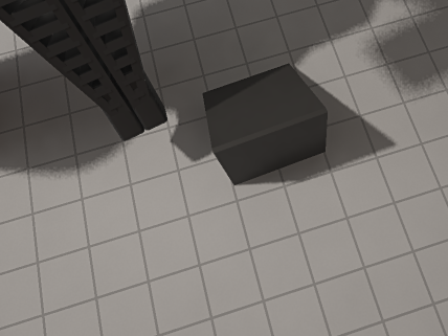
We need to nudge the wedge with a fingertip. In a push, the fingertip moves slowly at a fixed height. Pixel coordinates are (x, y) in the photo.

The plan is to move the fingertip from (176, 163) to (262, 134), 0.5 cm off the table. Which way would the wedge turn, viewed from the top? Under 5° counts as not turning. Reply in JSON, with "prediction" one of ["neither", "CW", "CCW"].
{"prediction": "neither"}
